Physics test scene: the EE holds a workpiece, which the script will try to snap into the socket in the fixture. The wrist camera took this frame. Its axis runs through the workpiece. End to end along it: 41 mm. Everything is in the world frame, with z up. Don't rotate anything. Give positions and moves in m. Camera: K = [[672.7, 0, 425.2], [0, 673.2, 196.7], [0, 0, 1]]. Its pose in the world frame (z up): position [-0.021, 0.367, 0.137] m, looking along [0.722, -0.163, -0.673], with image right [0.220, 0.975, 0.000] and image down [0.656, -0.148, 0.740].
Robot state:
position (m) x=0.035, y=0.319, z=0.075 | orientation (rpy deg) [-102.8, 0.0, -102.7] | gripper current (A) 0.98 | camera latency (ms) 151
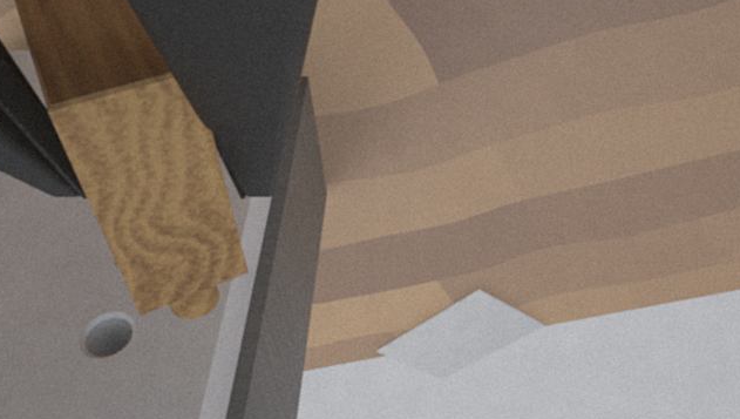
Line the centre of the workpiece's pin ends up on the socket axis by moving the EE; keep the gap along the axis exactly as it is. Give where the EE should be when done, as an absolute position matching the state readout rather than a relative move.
x=0.032, y=0.306, z=0.072
